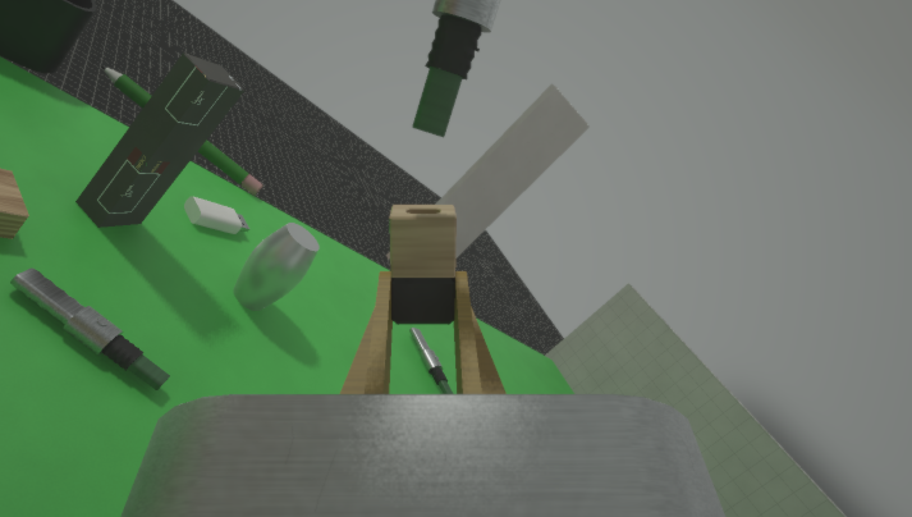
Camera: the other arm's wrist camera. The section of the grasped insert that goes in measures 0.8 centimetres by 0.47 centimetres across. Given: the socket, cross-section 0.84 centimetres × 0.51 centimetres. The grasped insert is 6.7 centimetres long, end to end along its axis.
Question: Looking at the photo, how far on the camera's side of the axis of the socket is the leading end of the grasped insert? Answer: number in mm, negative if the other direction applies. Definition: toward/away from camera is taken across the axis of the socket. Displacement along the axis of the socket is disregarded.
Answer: -1.0

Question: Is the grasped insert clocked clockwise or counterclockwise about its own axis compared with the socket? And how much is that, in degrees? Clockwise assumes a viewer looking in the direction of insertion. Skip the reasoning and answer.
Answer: 0 degrees

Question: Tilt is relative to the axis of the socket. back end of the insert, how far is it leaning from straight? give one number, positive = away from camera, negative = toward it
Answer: +7°

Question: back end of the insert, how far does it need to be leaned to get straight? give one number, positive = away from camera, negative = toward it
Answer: -7°

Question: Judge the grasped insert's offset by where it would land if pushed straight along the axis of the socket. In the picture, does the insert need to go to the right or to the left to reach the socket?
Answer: It needs to go to the left.

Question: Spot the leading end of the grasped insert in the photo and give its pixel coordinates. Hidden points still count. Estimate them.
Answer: (427, 132)

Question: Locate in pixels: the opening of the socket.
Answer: (423, 210)

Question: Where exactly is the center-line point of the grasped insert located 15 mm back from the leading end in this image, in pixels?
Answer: (447, 69)

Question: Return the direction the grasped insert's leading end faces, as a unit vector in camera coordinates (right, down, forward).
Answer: [-0.30, 0.93, 0.21]

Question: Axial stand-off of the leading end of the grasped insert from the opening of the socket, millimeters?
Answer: 18.9 mm

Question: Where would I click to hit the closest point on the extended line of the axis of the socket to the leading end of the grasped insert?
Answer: (423, 133)

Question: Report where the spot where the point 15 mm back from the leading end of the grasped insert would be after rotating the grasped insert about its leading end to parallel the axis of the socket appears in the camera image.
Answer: (428, 66)

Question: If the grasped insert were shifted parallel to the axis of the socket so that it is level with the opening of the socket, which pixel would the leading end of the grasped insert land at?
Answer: (427, 209)
